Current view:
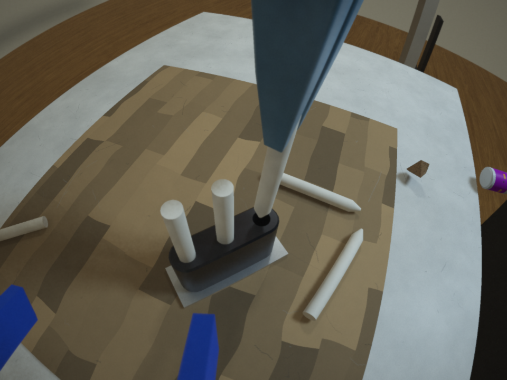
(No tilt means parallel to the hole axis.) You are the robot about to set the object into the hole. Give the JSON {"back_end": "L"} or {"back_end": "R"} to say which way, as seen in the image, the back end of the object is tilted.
{"back_end": "R"}
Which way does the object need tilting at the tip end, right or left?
Right
